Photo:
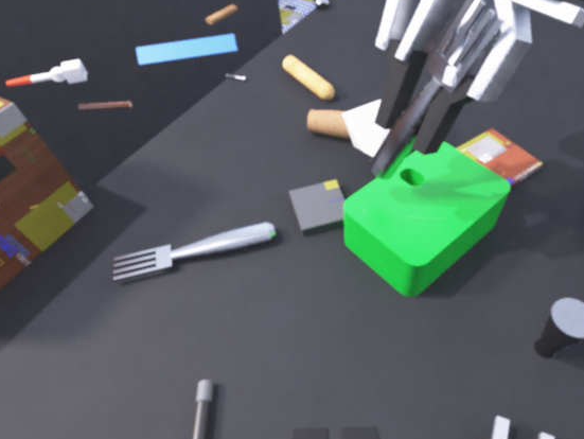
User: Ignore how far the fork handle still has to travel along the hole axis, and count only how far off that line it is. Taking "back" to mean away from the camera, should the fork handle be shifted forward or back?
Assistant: back
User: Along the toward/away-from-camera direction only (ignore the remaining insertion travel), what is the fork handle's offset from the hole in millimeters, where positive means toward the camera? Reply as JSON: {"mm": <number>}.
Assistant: {"mm": 18}
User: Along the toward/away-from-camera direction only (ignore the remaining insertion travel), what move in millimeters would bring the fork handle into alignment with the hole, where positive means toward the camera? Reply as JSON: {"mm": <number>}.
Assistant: {"mm": -18}
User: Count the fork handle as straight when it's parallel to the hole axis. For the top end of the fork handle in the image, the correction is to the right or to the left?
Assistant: left
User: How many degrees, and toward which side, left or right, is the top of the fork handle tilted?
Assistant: 21.7 degrees, right
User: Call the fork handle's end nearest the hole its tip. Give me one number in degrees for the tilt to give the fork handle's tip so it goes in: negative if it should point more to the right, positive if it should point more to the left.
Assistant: -21.7°
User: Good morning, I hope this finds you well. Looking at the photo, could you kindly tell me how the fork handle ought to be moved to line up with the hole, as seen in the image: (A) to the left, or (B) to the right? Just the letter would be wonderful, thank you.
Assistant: B
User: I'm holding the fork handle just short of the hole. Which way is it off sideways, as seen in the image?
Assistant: Left.
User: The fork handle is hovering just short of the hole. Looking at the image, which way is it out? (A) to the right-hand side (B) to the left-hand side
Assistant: B
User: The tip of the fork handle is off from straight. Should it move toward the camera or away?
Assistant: toward
